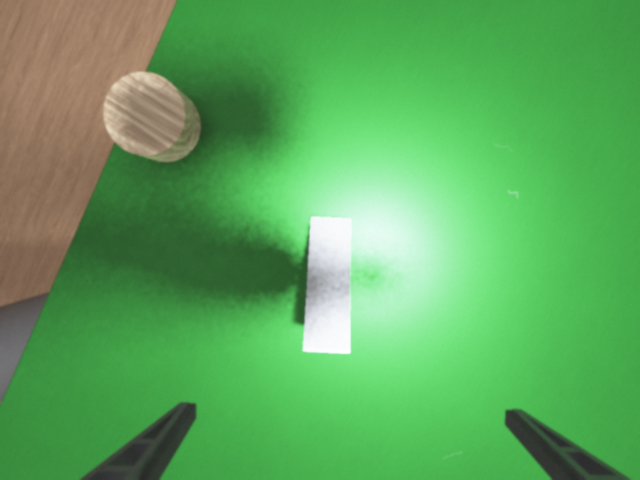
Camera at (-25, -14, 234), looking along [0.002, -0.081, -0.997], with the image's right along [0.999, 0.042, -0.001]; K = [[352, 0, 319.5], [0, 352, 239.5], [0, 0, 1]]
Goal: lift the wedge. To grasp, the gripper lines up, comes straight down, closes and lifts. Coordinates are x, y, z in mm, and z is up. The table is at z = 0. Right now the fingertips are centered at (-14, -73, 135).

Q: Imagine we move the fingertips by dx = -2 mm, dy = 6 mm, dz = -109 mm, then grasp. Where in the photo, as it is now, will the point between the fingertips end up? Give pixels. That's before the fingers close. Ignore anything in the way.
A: (331, 299)

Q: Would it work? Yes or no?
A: Yes

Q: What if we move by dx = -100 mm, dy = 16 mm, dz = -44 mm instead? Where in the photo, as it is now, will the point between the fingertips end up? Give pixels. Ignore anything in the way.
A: (100, 305)

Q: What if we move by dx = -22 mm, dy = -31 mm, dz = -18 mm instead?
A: (279, 467)
